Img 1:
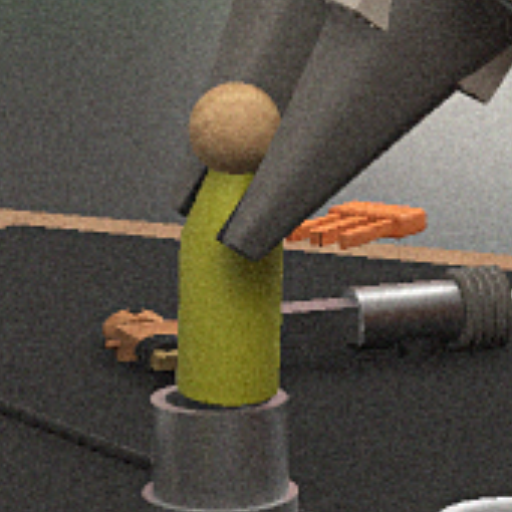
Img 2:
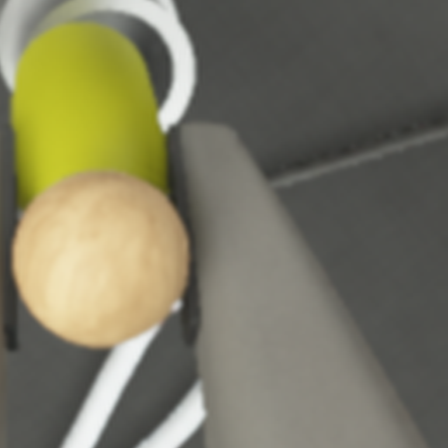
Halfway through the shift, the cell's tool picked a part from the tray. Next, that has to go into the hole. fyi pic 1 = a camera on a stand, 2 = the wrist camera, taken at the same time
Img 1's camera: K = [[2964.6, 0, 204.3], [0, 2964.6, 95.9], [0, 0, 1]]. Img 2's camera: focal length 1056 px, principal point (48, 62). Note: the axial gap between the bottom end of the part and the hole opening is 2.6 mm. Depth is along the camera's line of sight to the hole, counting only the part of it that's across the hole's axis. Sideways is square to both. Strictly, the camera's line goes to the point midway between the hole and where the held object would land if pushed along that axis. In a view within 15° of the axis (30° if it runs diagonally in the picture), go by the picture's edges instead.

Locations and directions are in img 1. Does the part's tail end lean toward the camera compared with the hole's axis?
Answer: Yes
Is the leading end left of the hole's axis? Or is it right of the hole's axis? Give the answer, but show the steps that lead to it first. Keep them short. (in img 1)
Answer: Leading end at (227, 389), hole at (218, 397)
Gap along the axis ≈ 2.6 mm
Pushed straight in, it lands at (227, 402)
Its miss has a component of 8.9 px right
Scale that way ≈ 4.95 px/mm
Offset = 8.9 / 4.95 = 1.8 mm
Final answer: Right
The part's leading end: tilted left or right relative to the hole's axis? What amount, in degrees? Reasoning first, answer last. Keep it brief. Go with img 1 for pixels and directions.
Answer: Leading end at (227, 389)
50 mm back along its center line: (234, 149)
If it were straight, that would be at (223, 144)
The difference has a component of 10.9 px right
At about 5.06 px/mm, that's 10.9 / 5.06 = 2.2 mm
Its tail end leans asin(2.2 / 50) = 3° that way, so its leading end points left
Final answer: Left, 3 degrees
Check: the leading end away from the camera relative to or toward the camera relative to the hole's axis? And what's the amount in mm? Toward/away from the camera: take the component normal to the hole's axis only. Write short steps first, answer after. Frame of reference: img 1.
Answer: Img 1: leading end at (227, 389), hole at (218, 397)
Img 2: leading end at (80, 84), hole at (106, 76)
Let g be the gap along the axis, d the offset away from img 1's camera, and s the offset to the right in img 1
s ≈ 1.8 mm
In img 1 it looks 1.5 mm out along the axis: 0.97 g + 0.25 d = 1.5
In img 2 it looks -4.1 mm across the axis (right is positive): 0.68 d - 0.73 s = -4.1
Solving: g = 2.6 mm, d = -4.1 mm
Final answer: Toward, 4.1 mm
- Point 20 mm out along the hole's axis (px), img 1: (217, 300)
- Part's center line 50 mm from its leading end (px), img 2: (98, 238)
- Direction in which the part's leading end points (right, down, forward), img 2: [-0.01, -0.32, 0.95]
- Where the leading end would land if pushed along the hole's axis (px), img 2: (78, 78)
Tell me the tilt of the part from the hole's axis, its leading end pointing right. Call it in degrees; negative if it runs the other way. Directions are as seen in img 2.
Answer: 5
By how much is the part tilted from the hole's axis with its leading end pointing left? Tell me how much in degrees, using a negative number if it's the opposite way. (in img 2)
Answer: -5
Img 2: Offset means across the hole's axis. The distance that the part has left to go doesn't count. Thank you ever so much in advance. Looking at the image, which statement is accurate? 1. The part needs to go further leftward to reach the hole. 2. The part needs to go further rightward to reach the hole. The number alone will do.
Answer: 2
